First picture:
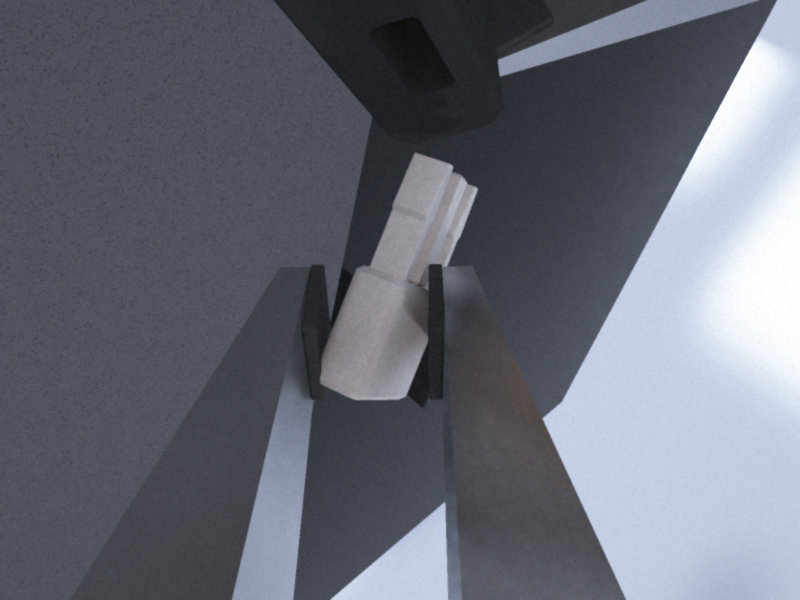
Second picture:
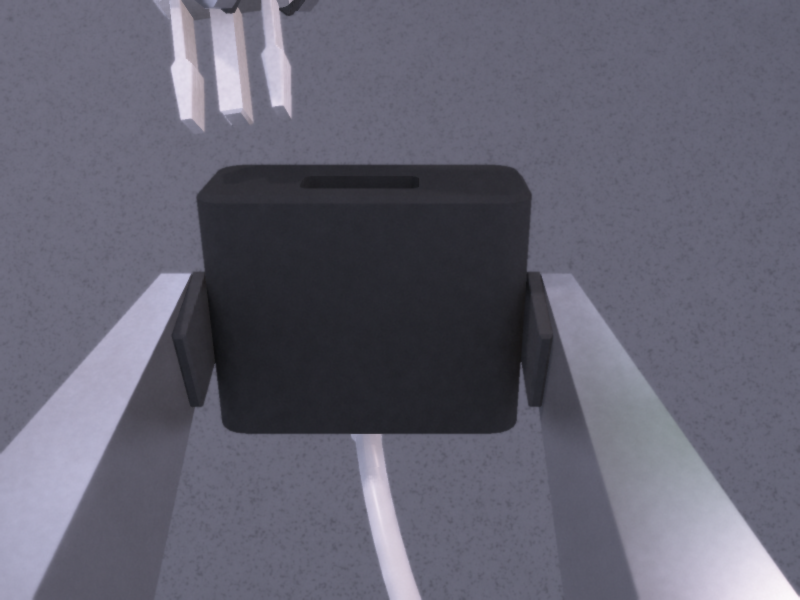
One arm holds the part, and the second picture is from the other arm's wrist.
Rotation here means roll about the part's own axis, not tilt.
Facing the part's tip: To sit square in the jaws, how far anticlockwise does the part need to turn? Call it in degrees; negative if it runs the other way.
22
